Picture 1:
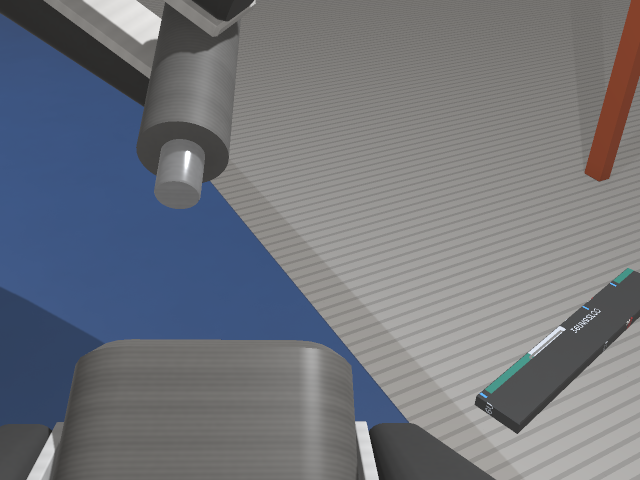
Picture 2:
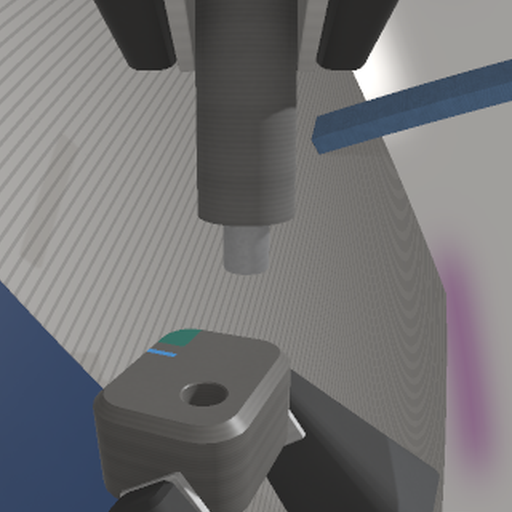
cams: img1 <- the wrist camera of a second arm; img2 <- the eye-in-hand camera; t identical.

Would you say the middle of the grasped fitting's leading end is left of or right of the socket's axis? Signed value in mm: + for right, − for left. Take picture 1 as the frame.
-1.3
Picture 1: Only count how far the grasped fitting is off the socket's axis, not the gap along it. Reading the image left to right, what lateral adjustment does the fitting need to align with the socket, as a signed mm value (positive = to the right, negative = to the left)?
+1.3 mm
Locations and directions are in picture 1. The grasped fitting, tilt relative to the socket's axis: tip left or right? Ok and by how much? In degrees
left, 1°
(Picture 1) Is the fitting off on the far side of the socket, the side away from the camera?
No
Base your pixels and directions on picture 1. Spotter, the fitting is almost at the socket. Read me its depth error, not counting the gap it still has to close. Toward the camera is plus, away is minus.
+6.4 mm
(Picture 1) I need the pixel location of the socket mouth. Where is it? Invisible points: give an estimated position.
[168, 365]
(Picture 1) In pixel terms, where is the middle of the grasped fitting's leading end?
[177, 195]
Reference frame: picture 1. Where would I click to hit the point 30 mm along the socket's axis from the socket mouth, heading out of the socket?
[190, 169]
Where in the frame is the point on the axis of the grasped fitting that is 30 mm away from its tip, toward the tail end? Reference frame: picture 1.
[198, 42]
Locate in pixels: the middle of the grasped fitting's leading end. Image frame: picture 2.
[246, 267]
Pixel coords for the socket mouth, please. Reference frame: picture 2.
[204, 393]
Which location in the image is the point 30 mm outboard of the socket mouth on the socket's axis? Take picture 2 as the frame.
[197, 184]
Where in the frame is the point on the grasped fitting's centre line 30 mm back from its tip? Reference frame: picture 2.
[246, 23]
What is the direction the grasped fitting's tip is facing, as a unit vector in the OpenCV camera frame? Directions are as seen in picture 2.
[0.00, 0.94, 0.33]
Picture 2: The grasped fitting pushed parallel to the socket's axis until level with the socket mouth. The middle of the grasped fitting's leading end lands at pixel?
[246, 403]
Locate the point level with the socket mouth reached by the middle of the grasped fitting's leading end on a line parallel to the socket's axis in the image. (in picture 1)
[159, 338]
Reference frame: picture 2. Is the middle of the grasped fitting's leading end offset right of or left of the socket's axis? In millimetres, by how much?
right, 5.9 mm
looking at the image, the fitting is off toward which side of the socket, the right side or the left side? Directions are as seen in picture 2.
the right side
